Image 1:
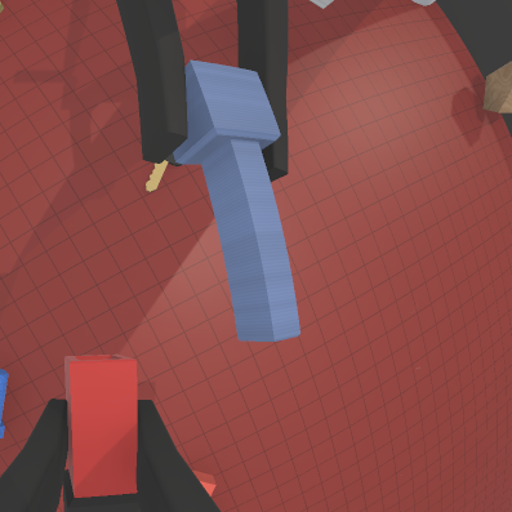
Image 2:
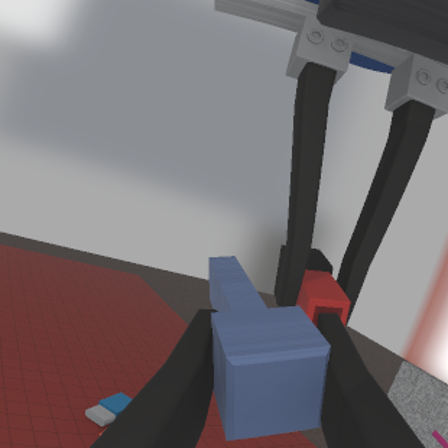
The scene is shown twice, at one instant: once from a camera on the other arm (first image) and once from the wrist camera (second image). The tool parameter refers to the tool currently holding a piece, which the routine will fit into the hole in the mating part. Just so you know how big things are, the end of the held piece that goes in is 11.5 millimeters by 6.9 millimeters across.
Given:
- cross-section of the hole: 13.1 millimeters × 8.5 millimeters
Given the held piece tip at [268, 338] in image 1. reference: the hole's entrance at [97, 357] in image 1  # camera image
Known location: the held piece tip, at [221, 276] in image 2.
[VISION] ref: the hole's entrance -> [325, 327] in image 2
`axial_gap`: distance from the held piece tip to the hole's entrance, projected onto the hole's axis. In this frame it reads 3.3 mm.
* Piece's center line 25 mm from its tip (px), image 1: [244, 211]
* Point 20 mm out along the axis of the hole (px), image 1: [93, 260]
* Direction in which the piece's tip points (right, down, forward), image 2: [-0.18, -0.34, 0.92]
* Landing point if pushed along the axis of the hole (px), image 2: [221, 272]
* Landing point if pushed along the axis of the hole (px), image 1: [268, 356]

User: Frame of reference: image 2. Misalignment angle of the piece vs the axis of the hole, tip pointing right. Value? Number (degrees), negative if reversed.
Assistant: -8

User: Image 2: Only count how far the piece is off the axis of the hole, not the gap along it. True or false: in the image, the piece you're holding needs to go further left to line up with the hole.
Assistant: False

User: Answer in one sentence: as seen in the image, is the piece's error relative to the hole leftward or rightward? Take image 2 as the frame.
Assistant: Its error is leftward.

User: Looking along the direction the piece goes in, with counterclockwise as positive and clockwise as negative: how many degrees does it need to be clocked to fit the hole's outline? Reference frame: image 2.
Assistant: -7°

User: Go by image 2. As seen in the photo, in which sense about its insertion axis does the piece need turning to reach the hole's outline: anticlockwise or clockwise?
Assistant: clockwise

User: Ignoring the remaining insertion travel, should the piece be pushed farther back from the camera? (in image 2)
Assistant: Yes.

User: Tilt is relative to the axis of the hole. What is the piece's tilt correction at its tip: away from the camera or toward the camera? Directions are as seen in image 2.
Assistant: The tip needs 3° away from the camera.

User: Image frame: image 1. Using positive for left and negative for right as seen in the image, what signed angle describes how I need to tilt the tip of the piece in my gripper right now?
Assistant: 8°
